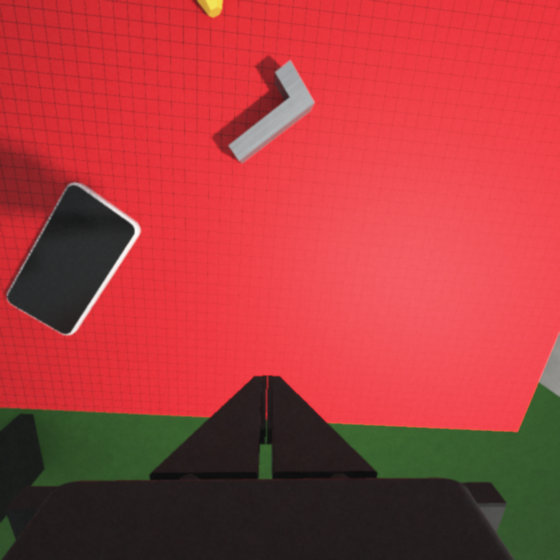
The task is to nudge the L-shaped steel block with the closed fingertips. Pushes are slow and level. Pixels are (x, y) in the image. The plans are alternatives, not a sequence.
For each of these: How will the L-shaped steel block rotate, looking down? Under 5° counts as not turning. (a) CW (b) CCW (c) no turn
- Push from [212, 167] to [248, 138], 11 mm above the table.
c
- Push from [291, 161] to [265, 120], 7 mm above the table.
a
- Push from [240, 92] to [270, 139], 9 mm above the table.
b
